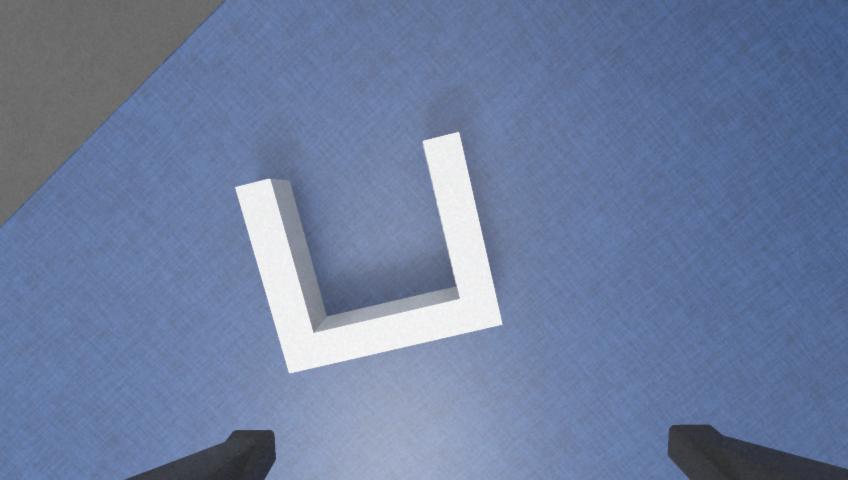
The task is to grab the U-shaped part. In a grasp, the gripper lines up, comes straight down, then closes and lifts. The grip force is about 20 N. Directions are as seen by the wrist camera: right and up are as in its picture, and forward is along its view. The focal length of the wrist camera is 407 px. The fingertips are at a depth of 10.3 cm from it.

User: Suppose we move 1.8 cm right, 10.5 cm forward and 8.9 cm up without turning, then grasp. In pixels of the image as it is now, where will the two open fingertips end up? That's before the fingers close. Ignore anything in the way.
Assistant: (385, 169) and (579, 165)

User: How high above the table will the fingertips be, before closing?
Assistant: 1.5 cm

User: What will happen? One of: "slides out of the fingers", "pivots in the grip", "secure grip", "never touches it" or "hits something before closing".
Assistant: secure grip
